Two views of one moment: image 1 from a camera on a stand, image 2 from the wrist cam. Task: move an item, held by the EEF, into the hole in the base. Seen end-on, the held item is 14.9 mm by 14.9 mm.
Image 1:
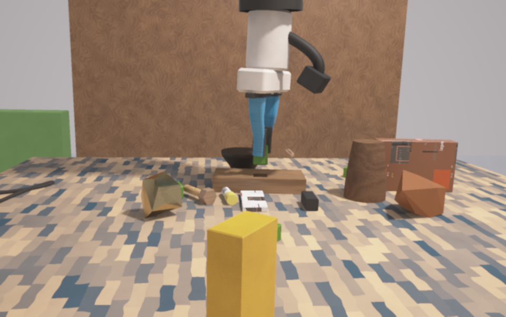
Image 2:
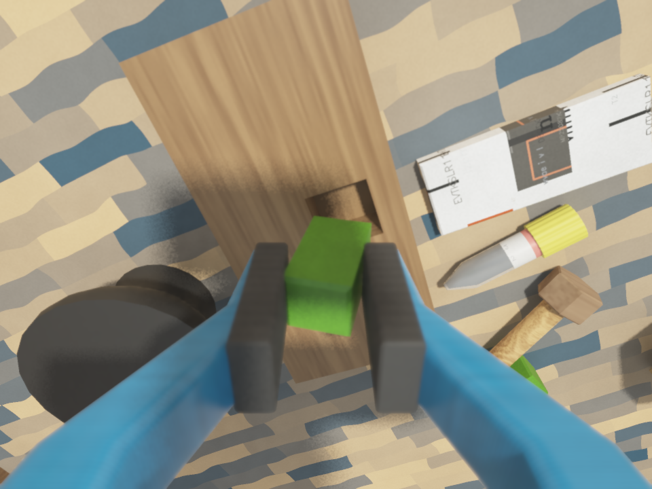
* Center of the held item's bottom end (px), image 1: (260, 164)
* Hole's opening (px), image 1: (260, 175)
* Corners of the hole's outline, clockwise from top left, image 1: (253, 173), (267, 173), (267, 177), (253, 176)
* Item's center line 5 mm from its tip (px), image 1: (260, 160)
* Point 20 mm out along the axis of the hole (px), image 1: (260, 160)
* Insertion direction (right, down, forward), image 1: [-0.03, 0.98, 0.19]
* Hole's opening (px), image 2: (345, 216)
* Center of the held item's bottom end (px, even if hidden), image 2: (342, 241)
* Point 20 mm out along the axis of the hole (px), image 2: (348, 252)
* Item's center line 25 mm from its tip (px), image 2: (318, 305)
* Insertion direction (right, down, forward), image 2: [-0.01, -0.50, 0.86]
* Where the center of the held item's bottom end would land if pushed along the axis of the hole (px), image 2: (340, 217)
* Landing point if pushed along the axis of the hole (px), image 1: (260, 175)

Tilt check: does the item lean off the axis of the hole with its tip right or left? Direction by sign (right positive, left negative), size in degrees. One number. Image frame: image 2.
15

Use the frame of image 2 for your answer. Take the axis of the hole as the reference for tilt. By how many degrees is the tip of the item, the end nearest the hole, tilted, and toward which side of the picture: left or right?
15° to the right

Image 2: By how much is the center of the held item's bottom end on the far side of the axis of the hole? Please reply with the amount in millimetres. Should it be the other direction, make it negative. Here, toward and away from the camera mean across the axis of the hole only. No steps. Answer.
0.3

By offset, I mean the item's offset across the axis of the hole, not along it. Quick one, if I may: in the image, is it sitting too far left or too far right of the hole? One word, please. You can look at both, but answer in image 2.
left

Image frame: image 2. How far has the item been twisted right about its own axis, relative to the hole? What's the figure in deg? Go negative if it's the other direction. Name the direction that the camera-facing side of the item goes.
19

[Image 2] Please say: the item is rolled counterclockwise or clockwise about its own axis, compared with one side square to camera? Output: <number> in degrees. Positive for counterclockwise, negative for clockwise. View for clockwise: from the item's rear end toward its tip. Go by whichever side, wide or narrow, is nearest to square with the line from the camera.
16

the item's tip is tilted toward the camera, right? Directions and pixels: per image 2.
yes

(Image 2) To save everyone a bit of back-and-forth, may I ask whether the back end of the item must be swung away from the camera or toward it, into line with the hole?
Toward

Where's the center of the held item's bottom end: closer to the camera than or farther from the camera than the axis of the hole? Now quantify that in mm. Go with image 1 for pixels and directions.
Farther, 1.3 mm

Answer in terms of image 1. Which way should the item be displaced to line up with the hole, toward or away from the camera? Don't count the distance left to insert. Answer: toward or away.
toward
